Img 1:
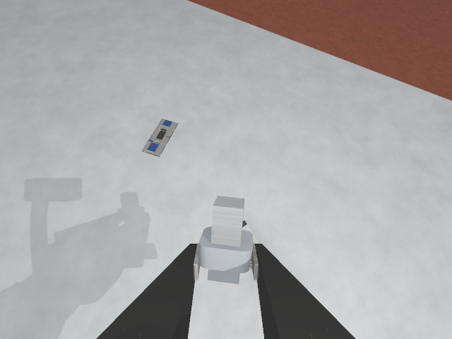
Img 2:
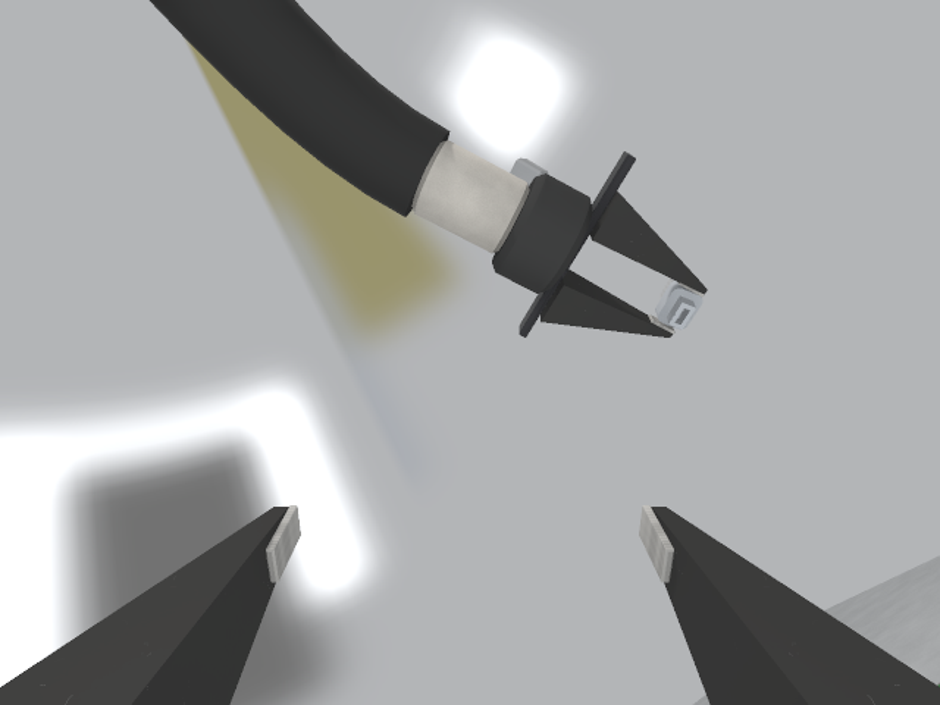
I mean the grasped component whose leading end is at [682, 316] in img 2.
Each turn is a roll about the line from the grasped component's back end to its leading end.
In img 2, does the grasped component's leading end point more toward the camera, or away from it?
Toward

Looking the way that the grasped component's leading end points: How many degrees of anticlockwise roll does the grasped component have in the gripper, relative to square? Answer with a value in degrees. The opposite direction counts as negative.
-7
